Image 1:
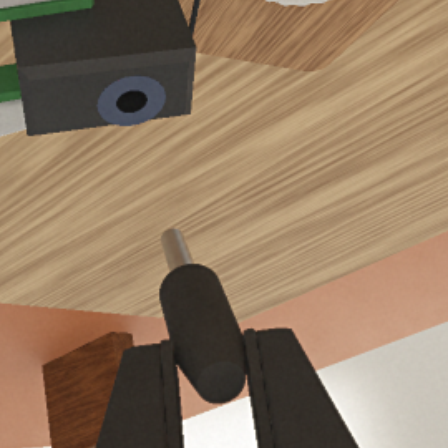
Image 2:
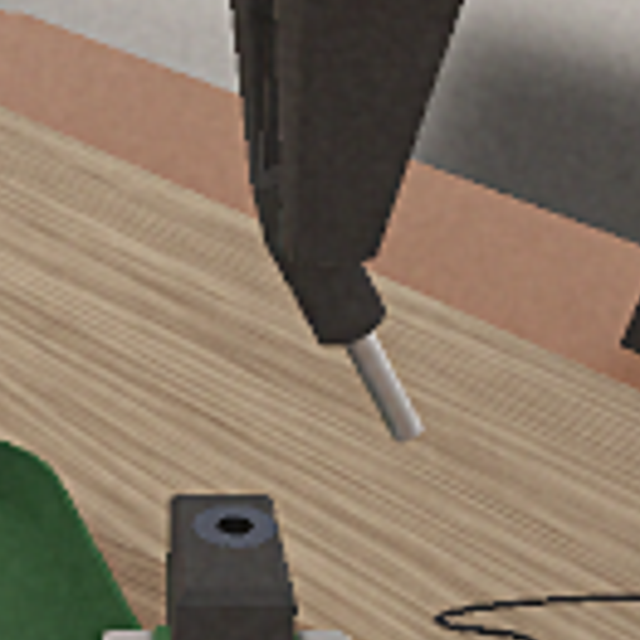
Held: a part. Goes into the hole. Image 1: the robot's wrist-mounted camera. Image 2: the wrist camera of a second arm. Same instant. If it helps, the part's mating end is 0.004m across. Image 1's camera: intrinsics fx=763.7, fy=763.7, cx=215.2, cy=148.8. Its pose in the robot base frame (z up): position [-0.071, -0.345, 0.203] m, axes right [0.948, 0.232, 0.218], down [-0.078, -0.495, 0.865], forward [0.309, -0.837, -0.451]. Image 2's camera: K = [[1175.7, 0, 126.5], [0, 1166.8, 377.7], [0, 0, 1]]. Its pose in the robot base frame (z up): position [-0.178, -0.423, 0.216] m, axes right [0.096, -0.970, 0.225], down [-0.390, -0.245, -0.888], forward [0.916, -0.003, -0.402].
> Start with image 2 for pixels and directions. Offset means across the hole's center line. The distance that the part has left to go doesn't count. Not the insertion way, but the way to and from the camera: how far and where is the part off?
8.7 mm too far from the camera
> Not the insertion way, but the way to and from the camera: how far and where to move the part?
8.7 mm closer to the camera
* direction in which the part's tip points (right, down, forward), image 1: [-0.20, -0.32, 0.93]
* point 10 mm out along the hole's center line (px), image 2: [237, 456]
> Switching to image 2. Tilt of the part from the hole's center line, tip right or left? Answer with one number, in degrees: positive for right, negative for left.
+27.6
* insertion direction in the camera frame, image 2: [0.00, 0.92, 0.39]
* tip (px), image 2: [408, 435]
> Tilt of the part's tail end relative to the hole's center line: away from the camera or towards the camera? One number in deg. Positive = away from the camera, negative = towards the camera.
-10.7
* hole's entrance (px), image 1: [131, 101]
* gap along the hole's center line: 10.5 mm
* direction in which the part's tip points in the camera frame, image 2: [0.49, 0.77, 0.41]
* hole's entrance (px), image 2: [234, 525]
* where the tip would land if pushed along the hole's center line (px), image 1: [158, 189]
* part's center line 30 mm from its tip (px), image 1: [205, 338]
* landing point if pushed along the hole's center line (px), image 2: [401, 507]
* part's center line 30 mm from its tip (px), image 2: [309, 244]
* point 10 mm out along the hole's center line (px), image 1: [145, 150]
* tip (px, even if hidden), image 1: [171, 237]
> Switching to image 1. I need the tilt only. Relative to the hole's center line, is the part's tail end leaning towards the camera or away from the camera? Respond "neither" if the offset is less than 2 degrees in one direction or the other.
towards
